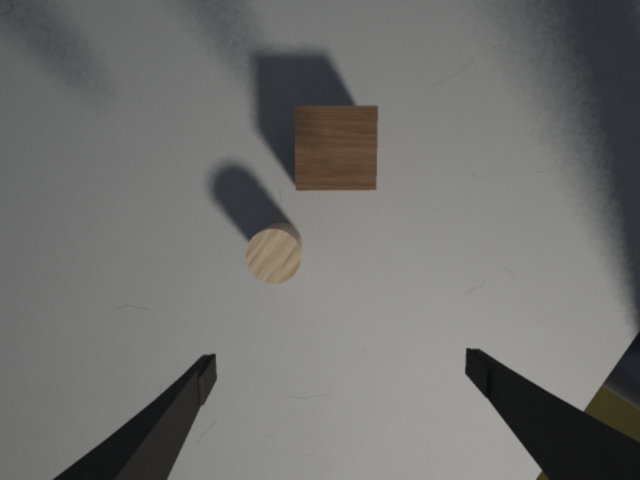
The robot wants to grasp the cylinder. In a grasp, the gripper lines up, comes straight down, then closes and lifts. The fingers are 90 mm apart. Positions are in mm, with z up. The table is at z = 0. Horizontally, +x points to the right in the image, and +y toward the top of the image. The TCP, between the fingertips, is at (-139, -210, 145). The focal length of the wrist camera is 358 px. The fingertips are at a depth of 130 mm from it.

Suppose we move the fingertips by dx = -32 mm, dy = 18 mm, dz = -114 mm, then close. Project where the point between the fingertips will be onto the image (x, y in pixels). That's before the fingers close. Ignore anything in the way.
(279, 259)

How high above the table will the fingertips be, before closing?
31 mm

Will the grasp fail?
No
